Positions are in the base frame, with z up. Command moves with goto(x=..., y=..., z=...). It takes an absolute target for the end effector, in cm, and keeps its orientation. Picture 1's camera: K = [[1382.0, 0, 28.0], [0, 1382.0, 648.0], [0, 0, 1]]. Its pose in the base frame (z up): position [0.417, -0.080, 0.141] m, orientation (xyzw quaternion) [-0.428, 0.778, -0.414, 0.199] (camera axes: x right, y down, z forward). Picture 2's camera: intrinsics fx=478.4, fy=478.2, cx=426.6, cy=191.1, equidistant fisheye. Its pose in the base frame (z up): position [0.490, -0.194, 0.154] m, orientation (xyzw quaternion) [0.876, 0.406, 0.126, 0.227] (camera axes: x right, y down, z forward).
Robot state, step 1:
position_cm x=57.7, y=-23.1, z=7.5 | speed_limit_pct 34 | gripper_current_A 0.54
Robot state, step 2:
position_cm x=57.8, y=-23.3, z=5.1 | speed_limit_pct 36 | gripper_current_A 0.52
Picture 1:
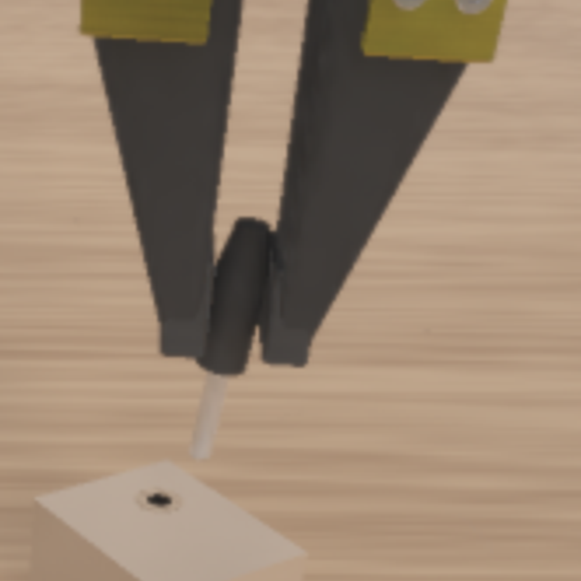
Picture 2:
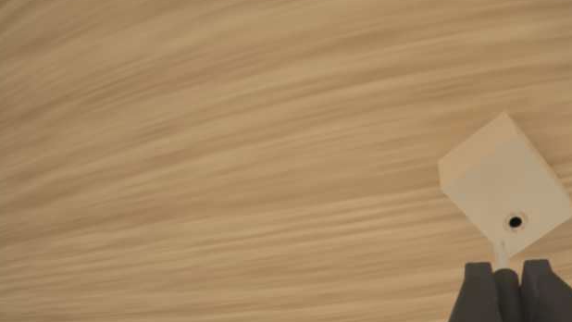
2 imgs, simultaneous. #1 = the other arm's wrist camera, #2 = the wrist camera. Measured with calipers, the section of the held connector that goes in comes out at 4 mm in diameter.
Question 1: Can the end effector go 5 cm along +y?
goto(x=57.8, y=-18.3, z=5.1)
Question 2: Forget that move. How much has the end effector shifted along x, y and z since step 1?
x=0.1, y=-0.2, z=-2.4
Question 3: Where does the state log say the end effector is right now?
x=57.8, y=-23.3, z=5.1
